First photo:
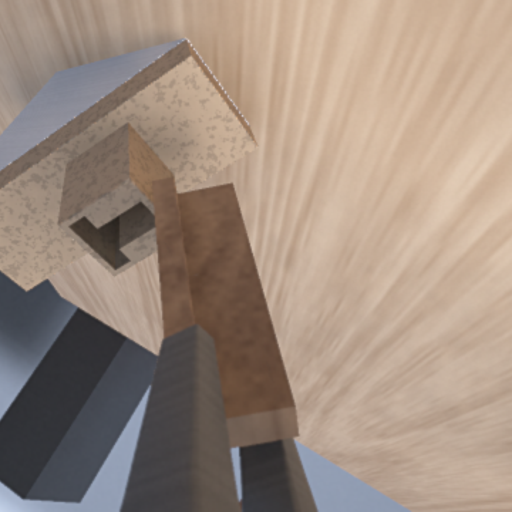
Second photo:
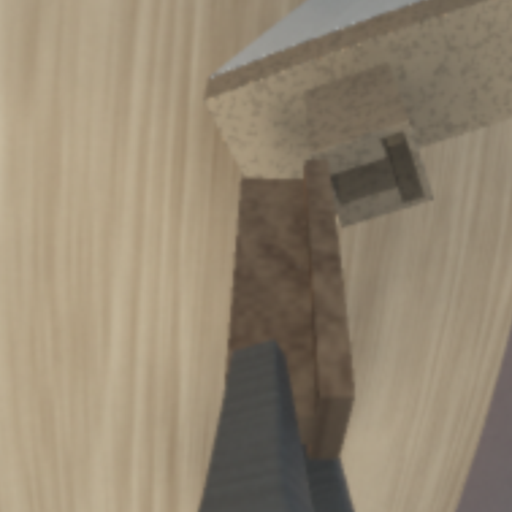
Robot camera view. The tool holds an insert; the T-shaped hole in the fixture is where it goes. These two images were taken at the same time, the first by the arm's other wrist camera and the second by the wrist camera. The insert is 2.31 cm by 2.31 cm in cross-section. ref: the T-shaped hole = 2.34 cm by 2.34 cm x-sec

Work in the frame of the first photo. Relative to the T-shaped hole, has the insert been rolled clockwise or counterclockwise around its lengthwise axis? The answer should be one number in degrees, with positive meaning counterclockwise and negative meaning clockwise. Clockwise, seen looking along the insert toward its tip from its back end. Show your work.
Across its tip, its midline runs from (160, 211) to (235, 196)
Matched to the T-shaped hole, that would run from (166, 222) to (229, 184)
So it's rolled about 24° clockwise
=> -24
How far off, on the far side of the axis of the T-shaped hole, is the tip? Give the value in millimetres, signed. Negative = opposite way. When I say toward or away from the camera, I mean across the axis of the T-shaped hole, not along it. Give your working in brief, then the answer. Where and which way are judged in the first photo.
The first photo: tip at (197, 203), T-shaped hole at (121, 231)
The second photo: tip at (283, 194), T-shaped hole at (374, 178)
Let g be the gap along the axis, d the offset away from the first photo's camera, and s the offset to the right in the first photo
s ≈ 24.0 mm
In the first photo it looks -7.8 mm out along the axis: 0.62 g + 0.78 d - 0.09 s = -7.8
In the second photo it looks -0.8 mm out along the axis: 0.6 g - 0.73 d - 0.33 s = -0.8
Solving: g = 1.6 mm, d = -8.5 mm
=> -8.5
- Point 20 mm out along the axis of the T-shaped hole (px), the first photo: (121, 275)
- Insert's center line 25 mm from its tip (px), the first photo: (207, 260)
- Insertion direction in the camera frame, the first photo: [-0.08, -0.55, 0.83]
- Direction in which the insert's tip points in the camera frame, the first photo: [-0.07, -0.57, 0.82]
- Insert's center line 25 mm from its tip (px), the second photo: (284, 255)
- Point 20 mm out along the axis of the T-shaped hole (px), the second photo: (384, 225)
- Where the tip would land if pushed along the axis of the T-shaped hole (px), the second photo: (283, 191)
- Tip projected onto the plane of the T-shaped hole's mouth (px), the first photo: (196, 201)
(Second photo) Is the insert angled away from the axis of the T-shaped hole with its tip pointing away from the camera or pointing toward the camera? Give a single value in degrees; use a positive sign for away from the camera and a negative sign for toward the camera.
1
